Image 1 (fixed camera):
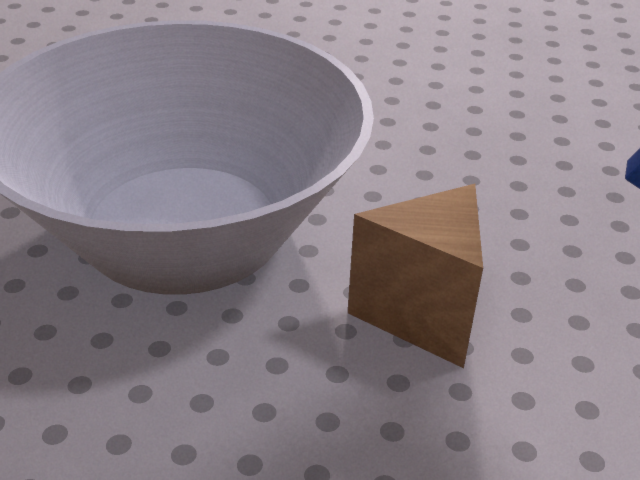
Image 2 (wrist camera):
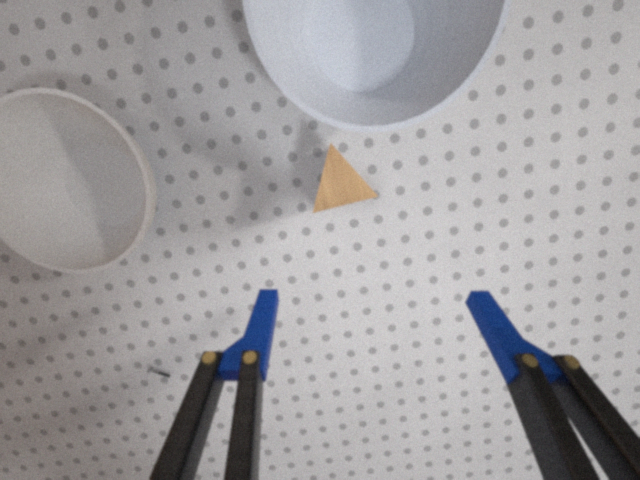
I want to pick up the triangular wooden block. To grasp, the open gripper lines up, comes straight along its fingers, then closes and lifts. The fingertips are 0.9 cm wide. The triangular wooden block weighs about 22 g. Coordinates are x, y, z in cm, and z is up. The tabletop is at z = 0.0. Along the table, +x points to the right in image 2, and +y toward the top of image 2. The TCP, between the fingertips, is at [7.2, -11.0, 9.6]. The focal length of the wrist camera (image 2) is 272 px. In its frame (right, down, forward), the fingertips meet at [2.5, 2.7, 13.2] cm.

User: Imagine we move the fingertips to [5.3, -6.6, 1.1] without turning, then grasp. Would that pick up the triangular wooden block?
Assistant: Yes

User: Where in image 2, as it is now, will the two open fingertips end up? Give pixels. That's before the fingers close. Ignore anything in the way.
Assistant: [270, 192] and [391, 193]

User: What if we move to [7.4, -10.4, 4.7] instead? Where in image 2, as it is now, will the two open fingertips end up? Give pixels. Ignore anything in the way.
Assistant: [294, 254] and [434, 255]

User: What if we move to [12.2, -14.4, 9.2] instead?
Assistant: [377, 352] and [552, 354]

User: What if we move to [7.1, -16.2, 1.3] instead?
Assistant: [295, 310] and [406, 311]

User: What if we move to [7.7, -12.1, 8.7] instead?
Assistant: [291, 306] and [466, 308]

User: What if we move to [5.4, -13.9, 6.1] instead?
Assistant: [261, 313] and [404, 315]

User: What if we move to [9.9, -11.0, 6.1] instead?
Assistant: [333, 270] and [483, 271]

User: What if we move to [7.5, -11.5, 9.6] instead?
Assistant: [285, 304] and [473, 305]
